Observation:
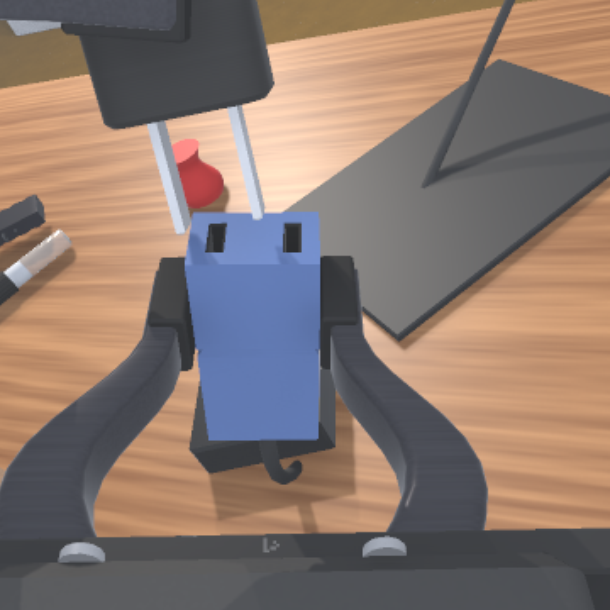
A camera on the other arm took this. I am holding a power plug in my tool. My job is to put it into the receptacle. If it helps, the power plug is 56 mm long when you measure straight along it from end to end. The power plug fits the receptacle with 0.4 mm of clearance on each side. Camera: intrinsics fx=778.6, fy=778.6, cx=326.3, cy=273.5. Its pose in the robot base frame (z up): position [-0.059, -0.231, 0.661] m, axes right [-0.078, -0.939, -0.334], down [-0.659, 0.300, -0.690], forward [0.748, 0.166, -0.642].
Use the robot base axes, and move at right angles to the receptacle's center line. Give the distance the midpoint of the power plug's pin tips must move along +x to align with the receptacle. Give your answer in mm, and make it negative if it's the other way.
-0.4
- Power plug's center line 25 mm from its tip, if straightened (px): [209, 84]
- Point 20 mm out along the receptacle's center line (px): [248, 133]
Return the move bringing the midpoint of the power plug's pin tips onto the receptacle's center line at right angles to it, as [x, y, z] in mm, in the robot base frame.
[-0.4, -4.8, -1.8]
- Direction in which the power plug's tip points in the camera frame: [0.19, 0.93, 0.32]
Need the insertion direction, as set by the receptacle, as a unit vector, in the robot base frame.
[0.00, 0.35, -0.94]
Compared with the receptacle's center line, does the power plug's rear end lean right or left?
Left
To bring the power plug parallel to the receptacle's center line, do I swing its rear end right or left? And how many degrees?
Right, 9.0 deg
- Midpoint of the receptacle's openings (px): [254, 237]
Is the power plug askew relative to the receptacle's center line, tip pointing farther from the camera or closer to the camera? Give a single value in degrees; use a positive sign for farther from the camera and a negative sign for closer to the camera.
-23.7
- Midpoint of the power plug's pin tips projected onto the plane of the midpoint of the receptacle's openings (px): [223, 237]
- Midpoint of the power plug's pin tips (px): [222, 222]
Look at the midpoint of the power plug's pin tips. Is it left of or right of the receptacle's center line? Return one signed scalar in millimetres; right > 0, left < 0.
-5.1
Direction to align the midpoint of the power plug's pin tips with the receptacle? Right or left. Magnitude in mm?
Right, 5.1 mm
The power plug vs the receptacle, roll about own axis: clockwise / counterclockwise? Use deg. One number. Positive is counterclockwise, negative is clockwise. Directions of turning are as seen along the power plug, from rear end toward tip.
+0.5
